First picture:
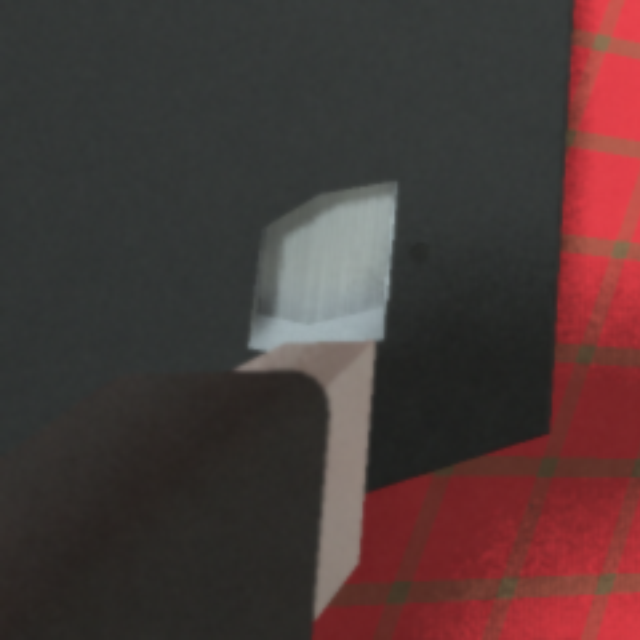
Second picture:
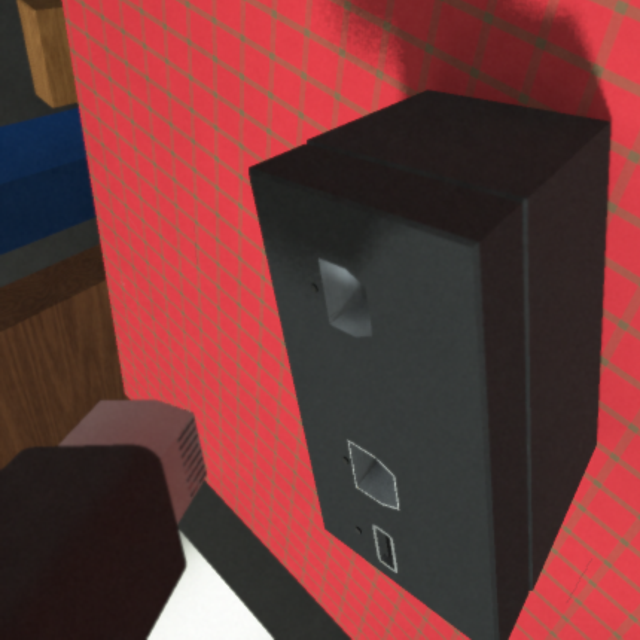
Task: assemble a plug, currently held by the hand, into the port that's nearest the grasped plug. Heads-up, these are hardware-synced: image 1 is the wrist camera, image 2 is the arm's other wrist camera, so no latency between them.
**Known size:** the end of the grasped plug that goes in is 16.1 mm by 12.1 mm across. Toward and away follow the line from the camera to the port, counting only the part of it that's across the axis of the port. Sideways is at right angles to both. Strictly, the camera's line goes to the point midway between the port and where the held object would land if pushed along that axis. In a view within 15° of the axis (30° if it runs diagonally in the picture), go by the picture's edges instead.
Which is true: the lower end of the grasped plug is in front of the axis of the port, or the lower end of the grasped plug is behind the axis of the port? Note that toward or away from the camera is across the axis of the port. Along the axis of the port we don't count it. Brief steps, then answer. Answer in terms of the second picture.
The second picture: tip at [158, 443], port at [345, 301]
The first picture: tip at [292, 450], port at [325, 272]
Let g be the gap along the axis, d the offset away from the second picture's camera, and s the offset downward in the second picture
s ≈ -0.6 mm
In the second picture it looks 29.6 mm out along the axis: 0.88 g + 0.48 d = 29.6
In the first picture it looks 12.1 mm out along the axis: 0.31 g - 0.68 d - 0.67 s = 12.1
Solving: g = 34.5 mm, d = -1.5 mm
So: In front

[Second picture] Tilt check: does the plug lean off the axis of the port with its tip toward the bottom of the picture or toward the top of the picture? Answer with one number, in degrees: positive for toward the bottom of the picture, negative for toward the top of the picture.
-18

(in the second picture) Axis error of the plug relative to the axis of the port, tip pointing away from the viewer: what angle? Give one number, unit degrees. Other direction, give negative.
25
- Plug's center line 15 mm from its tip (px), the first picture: [130, 613]
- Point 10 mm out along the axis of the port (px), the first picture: [320, 307]
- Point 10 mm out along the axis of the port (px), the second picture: [303, 335]
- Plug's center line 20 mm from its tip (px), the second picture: [27, 619]
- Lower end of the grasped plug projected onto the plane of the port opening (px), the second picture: [347, 296]
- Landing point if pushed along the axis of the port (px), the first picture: [315, 289]

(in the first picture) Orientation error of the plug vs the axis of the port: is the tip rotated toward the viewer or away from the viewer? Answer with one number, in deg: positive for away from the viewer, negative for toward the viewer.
-5

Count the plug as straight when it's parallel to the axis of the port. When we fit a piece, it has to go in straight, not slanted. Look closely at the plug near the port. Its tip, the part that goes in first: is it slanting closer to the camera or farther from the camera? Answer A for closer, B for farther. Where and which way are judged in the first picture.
A
